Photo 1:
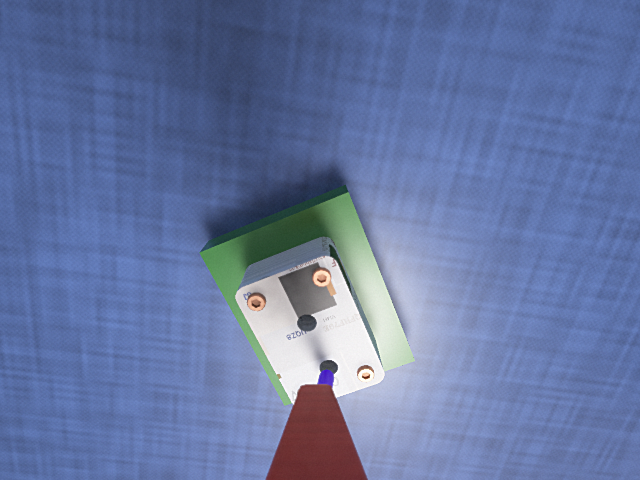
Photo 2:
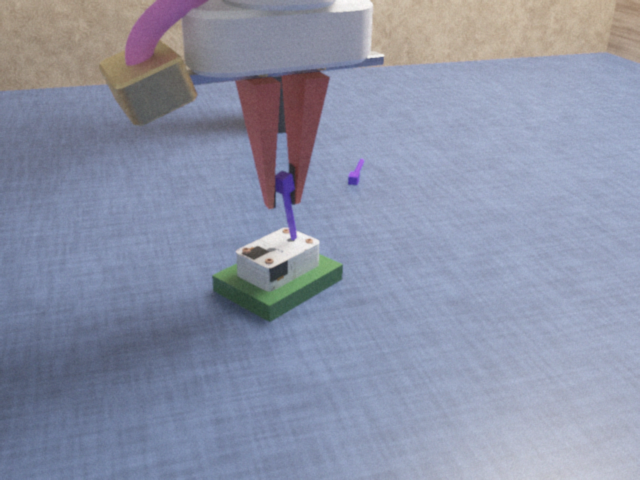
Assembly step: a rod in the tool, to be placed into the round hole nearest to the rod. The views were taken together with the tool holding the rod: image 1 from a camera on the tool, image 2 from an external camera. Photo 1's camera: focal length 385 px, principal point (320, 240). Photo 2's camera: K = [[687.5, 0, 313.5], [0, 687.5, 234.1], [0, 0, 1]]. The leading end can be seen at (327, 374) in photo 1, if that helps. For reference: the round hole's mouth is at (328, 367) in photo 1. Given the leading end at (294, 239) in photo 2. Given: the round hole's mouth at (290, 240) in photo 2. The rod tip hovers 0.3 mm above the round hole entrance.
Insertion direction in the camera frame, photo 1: [-0.01, -0.33, 0.94]
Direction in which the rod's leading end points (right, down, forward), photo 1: [0.12, -0.12, 0.98]
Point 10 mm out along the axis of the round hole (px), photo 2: (290, 226)
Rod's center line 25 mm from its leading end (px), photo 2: (288, 208)
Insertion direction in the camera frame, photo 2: [-0.01, 0.89, 0.46]
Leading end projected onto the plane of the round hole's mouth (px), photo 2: (294, 239)
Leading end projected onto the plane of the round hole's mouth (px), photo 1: (327, 373)
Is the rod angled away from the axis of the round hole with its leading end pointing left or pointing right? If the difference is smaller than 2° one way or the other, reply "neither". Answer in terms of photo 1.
Right
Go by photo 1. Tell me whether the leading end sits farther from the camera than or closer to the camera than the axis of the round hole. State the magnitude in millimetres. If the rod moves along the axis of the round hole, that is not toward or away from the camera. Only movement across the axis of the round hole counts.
2.2 mm farther
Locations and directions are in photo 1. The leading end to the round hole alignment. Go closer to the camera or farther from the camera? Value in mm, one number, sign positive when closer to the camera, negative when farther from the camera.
2.2
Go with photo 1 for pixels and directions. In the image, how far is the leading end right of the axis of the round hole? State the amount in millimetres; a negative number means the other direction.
-0.5
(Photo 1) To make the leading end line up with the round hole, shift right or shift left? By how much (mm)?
0.5 mm right
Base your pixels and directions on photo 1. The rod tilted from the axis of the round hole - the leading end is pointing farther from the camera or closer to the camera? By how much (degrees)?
13° farther
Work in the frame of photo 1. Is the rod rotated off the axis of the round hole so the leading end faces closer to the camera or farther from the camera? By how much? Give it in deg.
13° farther
